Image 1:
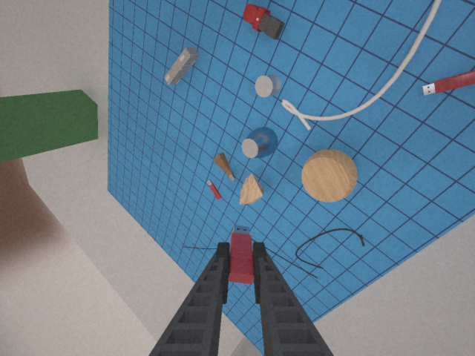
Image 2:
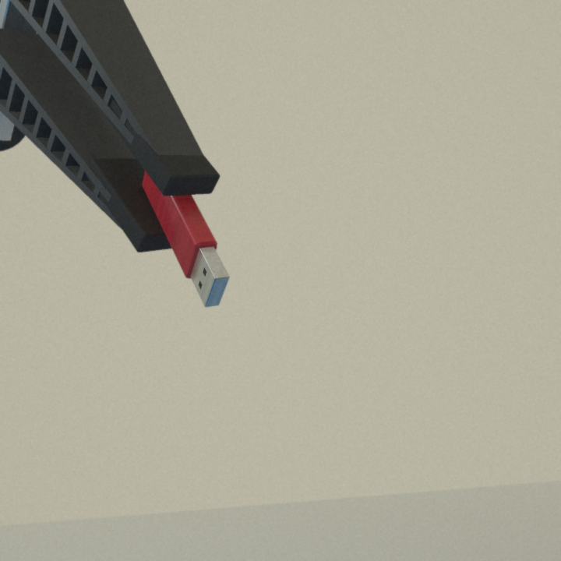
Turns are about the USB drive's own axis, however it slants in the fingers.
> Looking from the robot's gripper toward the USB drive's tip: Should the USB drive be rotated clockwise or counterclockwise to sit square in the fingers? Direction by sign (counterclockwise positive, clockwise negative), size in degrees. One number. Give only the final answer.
10
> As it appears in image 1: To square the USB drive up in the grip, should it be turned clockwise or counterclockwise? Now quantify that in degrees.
counterclockwise, 10 degrees
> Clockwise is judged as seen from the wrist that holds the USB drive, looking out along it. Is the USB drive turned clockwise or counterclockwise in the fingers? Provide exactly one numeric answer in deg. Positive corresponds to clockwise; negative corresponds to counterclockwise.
10
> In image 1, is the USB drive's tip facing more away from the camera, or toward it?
away
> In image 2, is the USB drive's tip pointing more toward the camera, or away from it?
toward
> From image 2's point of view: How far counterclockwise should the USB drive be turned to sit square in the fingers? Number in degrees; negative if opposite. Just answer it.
-10
